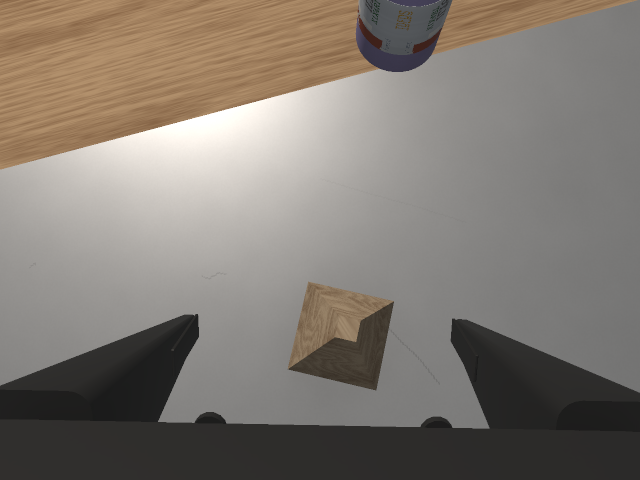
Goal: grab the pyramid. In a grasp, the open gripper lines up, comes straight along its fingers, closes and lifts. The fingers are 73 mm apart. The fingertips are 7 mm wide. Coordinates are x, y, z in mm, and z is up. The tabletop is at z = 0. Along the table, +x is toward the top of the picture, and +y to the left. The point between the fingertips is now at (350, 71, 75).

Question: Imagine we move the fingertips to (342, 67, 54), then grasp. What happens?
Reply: It slips out as the fingers close.
